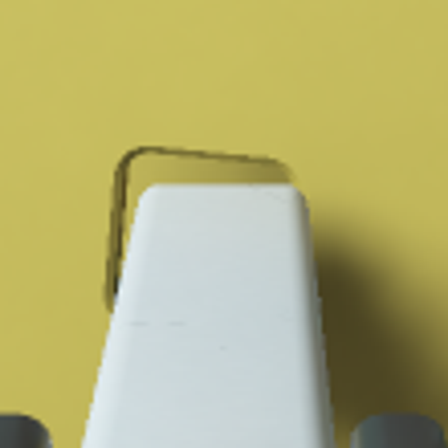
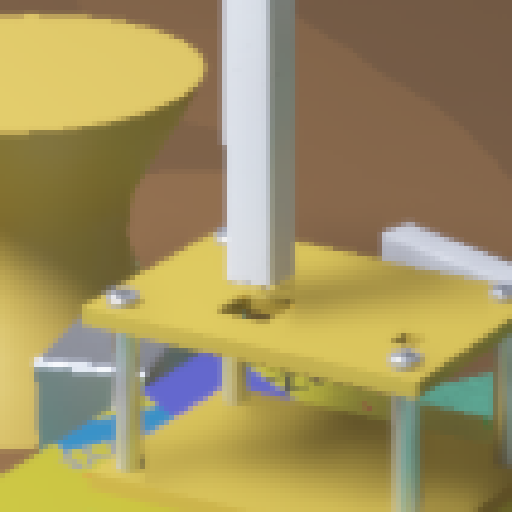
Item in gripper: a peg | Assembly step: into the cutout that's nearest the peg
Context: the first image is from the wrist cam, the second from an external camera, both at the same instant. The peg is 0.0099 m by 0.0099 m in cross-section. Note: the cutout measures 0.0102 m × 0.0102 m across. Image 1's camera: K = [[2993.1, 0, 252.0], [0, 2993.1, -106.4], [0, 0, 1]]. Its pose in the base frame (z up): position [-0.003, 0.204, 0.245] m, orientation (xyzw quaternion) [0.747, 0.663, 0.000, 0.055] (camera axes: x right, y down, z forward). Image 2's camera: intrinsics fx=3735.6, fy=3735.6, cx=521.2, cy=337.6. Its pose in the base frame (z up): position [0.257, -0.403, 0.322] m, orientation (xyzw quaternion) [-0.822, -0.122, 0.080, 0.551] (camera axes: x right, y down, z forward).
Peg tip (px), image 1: [223, 268]
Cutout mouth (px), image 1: [202, 244]
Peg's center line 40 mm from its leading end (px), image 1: [214, 437]
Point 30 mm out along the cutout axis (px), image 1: [147, 365]
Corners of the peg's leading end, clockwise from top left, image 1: [137, 184], [308, 184], [308, 353], [138, 353]
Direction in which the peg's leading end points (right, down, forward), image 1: [0.00, -0.06, 1.00]
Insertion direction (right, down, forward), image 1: [0.07, -0.08, 0.99]
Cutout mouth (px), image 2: [255, 306]
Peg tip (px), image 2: [261, 277]
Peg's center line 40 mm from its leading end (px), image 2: [259, 62]
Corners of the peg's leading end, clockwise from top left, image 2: [224, 281], [249, 266], [298, 273], [273, 288]
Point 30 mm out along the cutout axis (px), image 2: [252, 150]
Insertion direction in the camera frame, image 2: [0.00, 0.92, 0.38]
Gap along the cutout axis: 5 mm
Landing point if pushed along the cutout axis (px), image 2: [261, 303]
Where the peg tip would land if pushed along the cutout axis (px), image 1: [230, 250]
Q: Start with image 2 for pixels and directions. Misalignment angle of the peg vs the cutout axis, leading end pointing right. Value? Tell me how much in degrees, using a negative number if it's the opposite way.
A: -1
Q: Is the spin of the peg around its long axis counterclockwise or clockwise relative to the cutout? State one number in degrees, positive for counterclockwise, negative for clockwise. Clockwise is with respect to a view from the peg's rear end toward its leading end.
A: 5
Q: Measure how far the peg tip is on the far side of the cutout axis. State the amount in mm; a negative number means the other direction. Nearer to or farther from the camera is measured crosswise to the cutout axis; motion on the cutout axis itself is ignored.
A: 1
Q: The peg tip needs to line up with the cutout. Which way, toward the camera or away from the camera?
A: Toward
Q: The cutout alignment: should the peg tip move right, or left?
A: Left
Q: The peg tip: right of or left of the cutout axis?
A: Right
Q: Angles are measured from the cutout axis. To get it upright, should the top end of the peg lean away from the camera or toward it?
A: toward
